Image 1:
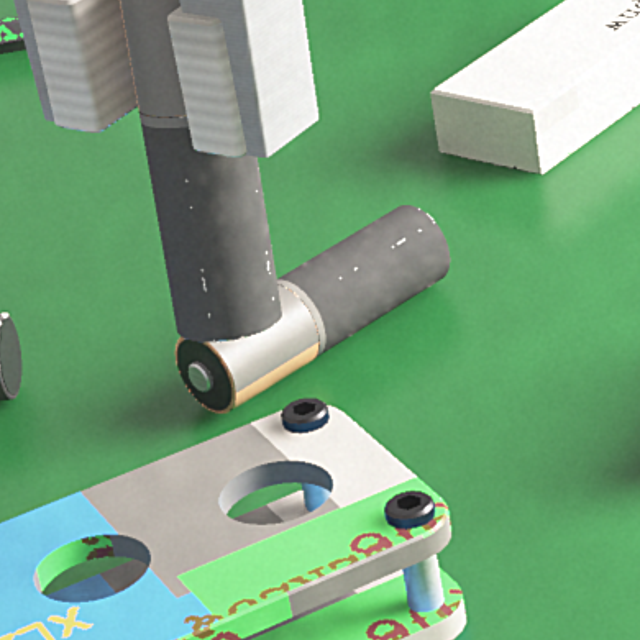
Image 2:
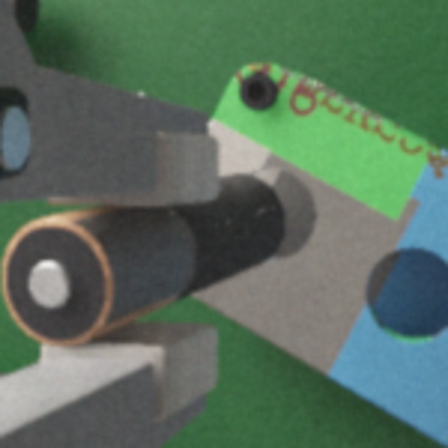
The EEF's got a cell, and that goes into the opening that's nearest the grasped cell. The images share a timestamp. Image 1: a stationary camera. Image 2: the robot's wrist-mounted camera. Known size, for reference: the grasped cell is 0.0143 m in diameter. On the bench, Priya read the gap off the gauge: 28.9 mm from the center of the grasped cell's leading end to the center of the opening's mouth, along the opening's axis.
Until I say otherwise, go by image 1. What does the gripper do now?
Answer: Swing the cell's back end 10.0° to the near side, pivoting on its tip. Move the cell 1.6 mm right and 2.5 mm to the far side. Then push it straight in.
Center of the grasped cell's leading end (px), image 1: (230, 325)
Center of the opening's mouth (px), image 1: (276, 492)
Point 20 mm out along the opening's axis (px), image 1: (251, 370)
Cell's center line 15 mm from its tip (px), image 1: (212, 219)
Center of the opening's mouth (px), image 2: (270, 214)
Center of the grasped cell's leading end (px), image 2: (242, 220)
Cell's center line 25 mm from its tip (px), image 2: (163, 247)
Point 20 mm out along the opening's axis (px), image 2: (239, 220)
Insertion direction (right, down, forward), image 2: [0.22, 0.01, 0.98]
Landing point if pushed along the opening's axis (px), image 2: (287, 212)
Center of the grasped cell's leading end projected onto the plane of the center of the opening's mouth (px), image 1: (266, 503)
